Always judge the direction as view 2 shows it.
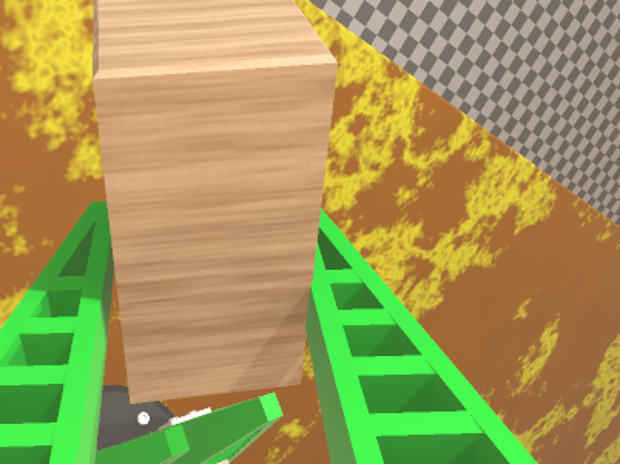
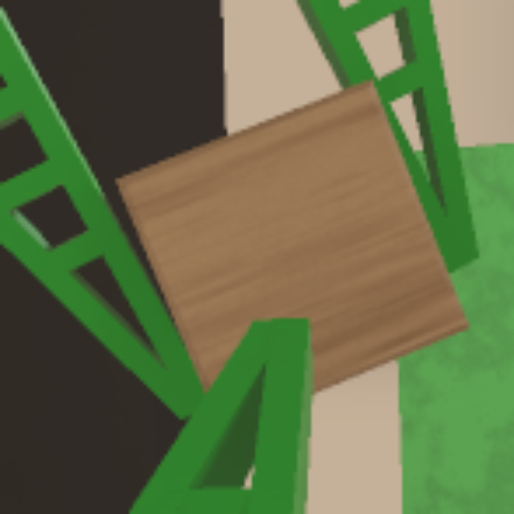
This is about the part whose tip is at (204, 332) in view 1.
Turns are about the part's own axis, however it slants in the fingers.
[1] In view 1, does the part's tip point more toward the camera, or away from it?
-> Away

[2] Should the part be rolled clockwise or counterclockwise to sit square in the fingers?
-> Counterclockwise

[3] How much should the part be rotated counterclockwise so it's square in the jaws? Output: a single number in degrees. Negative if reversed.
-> 6
